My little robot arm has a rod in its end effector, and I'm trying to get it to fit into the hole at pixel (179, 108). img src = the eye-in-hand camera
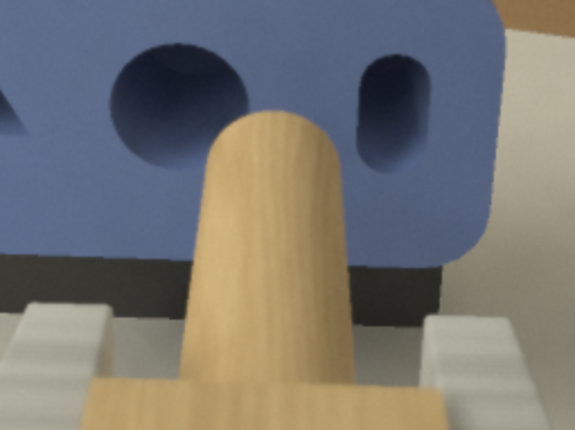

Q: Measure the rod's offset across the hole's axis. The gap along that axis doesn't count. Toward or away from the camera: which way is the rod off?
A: Away from the camera
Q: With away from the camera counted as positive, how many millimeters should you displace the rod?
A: -1.3 mm
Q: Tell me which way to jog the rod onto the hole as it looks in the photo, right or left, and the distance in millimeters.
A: Left, 11.3 millimeters
